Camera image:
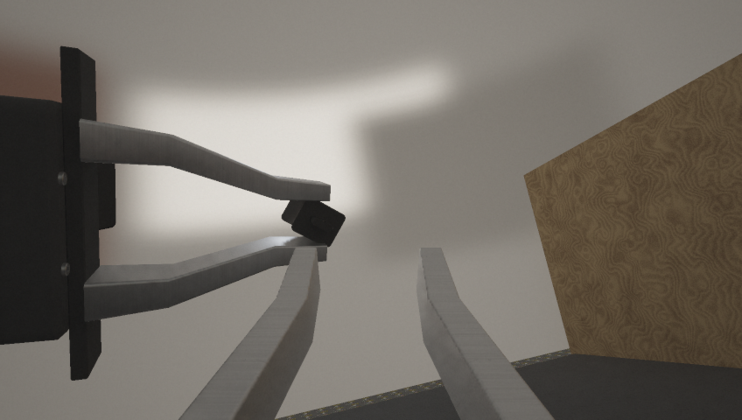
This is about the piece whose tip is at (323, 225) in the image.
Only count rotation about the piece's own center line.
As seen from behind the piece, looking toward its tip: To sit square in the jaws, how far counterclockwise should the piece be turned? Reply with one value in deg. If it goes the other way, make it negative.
-26.9
